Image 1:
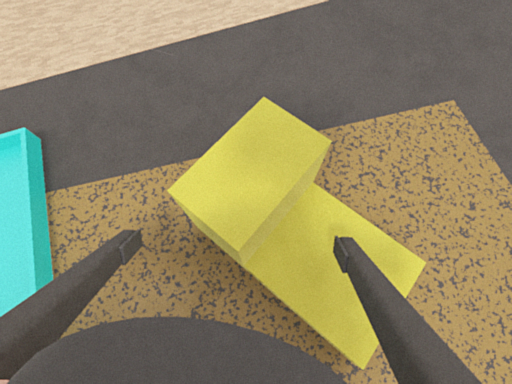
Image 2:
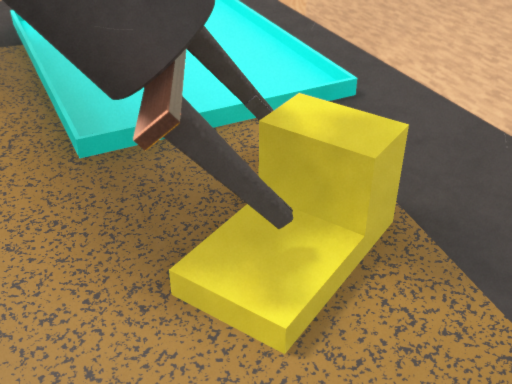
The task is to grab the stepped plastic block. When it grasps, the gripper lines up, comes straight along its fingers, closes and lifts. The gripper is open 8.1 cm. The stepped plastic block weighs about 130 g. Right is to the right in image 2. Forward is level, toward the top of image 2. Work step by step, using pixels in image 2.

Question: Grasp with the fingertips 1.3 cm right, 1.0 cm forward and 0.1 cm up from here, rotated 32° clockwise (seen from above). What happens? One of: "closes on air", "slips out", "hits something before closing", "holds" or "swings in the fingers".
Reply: Open fingertips: [262, 192] and [335, 115]
Their height above the table: 3.0 cm
Way in: clear.
The fingers overlap it by 2.3 cm from their tips.
Width at the pads: 3.5 cm
Once gripped, the pads press on it head-on.
Weight: about 130 g
Center of mass: [310, 201]
The pads can hold that.
Answer: holds
